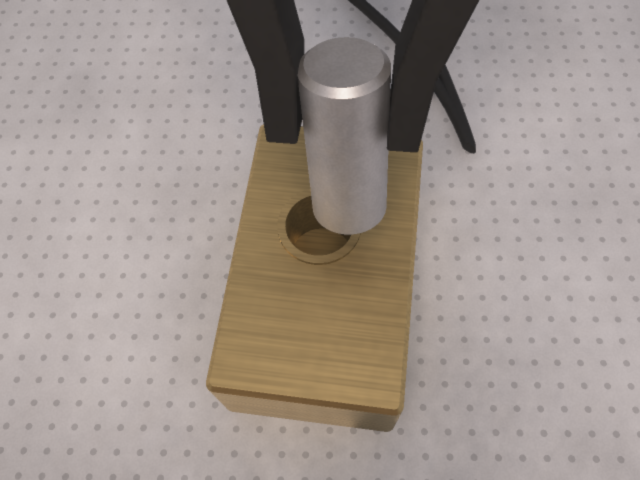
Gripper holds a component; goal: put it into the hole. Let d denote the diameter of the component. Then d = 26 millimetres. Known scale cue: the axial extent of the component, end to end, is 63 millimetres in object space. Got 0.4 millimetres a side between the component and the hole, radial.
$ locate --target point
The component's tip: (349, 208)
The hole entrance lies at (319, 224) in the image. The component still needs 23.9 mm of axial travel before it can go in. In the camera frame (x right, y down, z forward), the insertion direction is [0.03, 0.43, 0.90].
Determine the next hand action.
Tilt the component's back end 12° to the near side, pivoting on its tip. Move the component 11 mm left and 6 mm to the far side. Then push it straight in.
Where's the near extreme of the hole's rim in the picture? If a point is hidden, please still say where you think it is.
(319, 255)
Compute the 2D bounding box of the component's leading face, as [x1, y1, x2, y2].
[318, 185, 380, 233]
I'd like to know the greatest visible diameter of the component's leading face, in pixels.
62 px
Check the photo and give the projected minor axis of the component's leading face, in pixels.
48 px
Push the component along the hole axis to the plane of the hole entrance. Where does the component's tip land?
(348, 237)
